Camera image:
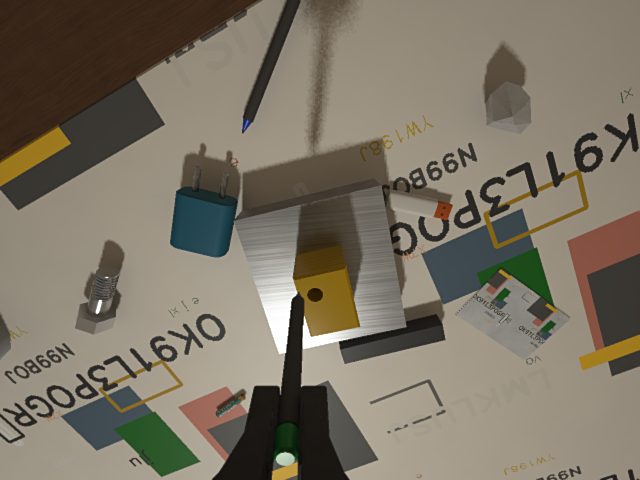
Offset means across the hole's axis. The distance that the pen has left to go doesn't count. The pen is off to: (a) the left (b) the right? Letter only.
a
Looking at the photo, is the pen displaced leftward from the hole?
Yes
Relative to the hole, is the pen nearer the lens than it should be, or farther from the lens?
Nearer
